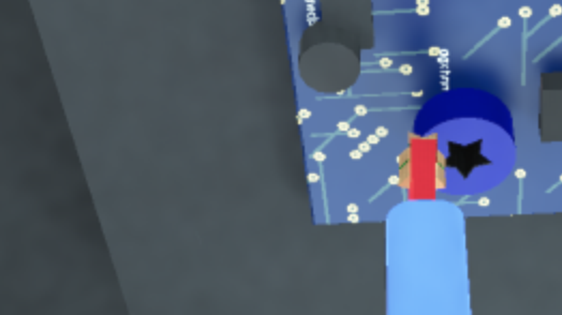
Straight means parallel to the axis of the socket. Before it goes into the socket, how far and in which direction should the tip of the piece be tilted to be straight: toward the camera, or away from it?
13° toward the camera
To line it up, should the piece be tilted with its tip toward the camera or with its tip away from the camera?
Tilt it 13° with its tip toward the camera.
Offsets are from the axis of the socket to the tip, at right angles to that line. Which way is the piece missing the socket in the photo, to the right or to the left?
It's missing it to the left.
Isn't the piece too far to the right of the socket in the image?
No
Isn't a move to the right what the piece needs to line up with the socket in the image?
Yes
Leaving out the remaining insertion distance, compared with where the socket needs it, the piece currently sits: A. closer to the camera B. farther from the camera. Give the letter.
A
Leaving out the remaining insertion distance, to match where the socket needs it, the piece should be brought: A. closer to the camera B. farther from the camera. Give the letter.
B
